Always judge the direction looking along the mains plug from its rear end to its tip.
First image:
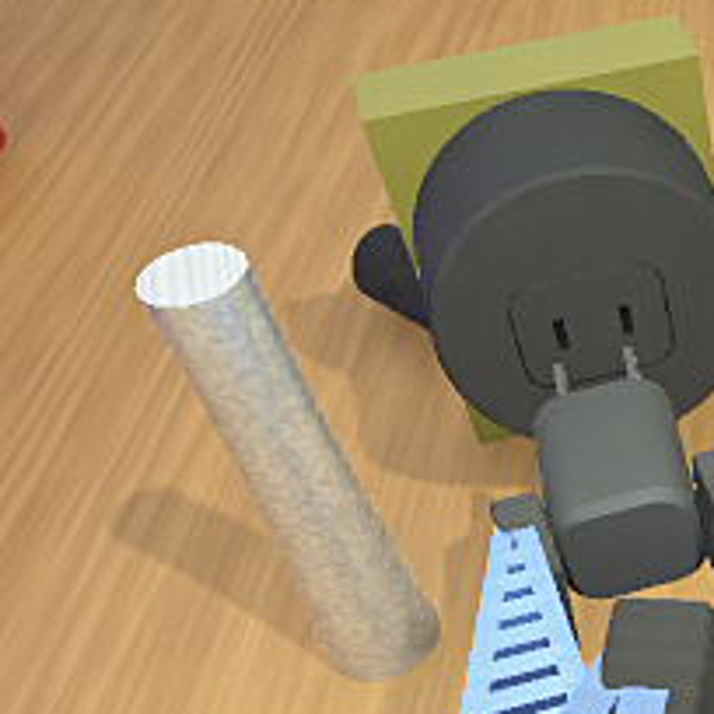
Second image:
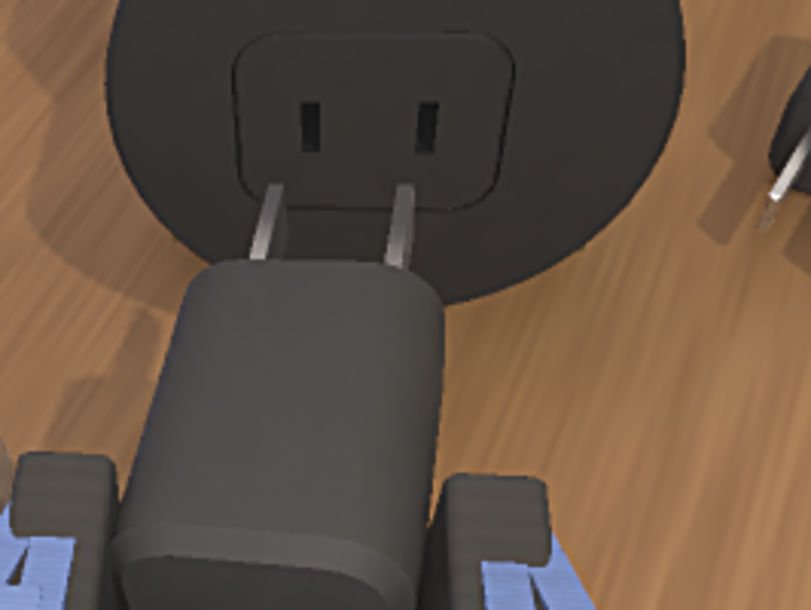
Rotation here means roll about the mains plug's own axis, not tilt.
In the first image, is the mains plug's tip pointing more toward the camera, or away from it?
Away
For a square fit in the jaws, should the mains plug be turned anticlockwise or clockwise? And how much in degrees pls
8 degrees clockwise
